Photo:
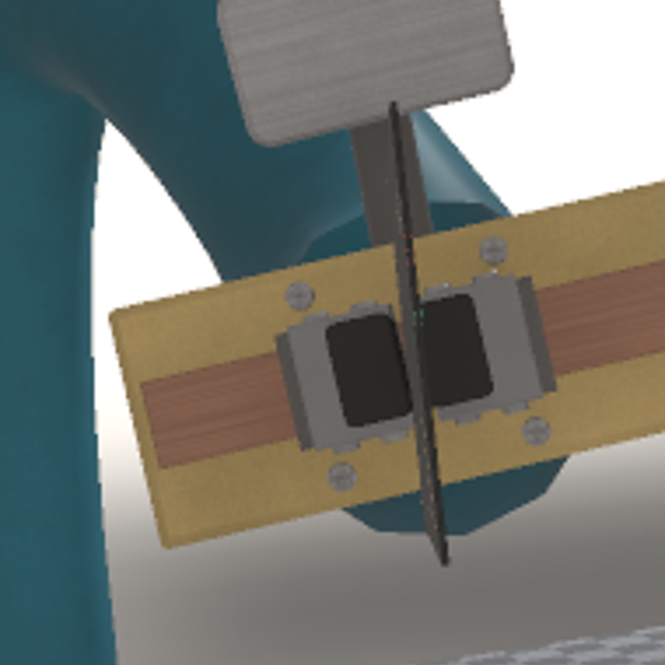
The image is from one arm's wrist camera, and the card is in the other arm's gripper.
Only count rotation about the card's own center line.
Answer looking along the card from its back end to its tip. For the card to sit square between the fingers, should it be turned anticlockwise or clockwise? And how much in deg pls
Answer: 7° clockwise
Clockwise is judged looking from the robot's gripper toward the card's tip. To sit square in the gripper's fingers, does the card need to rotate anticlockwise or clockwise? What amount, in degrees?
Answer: 7° clockwise
